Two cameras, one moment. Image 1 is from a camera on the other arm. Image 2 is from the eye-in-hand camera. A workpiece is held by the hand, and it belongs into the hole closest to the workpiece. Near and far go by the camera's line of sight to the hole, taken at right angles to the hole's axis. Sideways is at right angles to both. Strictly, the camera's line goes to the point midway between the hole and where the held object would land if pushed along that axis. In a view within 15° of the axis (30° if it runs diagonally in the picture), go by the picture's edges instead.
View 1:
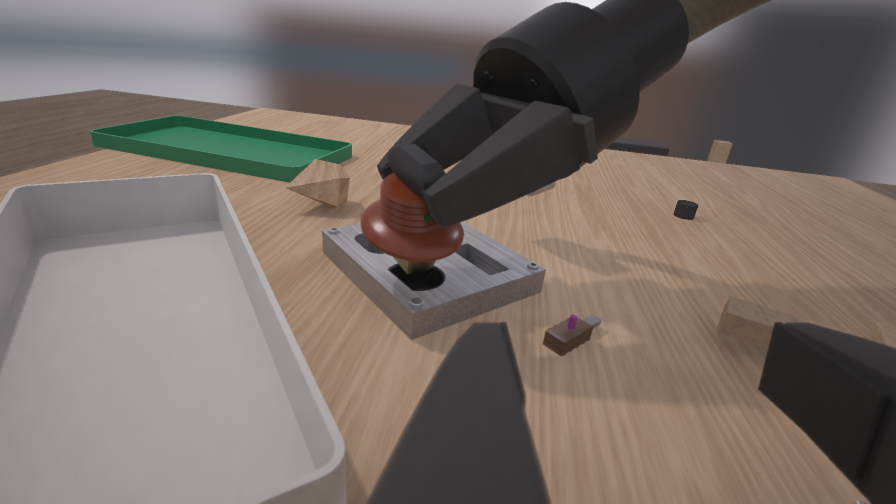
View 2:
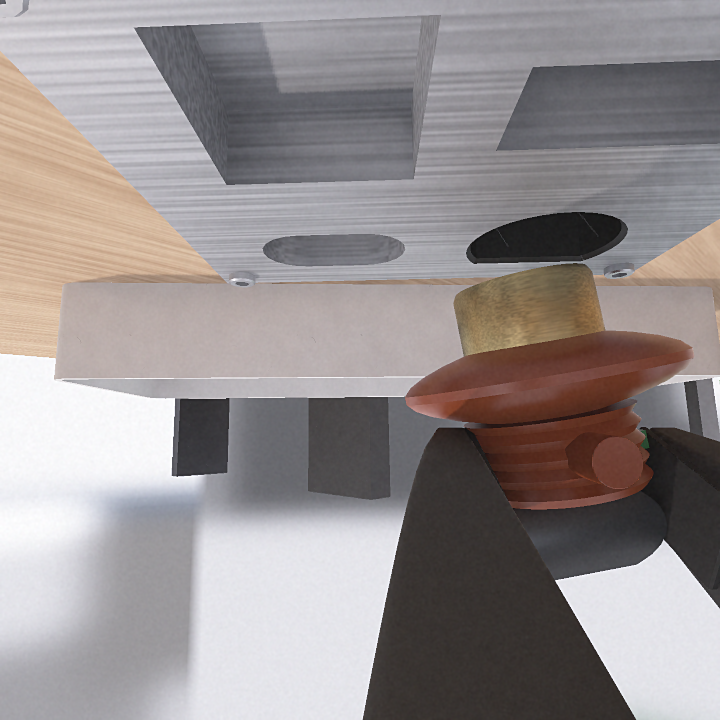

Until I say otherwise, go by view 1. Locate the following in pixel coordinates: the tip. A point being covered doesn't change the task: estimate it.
x=409, y=258
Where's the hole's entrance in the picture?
x=415, y=275
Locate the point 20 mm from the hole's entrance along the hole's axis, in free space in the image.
x=417, y=241
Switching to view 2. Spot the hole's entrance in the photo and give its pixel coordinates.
x=542, y=246
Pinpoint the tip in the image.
x=518, y=283
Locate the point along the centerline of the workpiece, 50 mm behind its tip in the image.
x=566, y=514
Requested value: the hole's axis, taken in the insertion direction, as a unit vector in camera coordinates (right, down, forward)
[-0.01, -0.99, 0.16]
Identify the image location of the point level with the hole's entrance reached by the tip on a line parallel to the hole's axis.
x=515, y=248
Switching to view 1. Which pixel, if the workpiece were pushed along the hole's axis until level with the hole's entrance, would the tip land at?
x=408, y=271
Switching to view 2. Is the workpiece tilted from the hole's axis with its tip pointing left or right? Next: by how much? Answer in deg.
left, 7.1°
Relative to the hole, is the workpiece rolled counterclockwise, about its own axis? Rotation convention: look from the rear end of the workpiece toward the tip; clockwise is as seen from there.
no
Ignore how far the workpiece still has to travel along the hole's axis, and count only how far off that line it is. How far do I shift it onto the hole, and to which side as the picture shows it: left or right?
5 mm to the right
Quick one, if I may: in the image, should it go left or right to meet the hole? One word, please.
right
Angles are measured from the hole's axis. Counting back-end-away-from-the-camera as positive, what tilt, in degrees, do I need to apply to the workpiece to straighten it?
-7.9 degrees
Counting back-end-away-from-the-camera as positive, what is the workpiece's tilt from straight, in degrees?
7.9 degrees
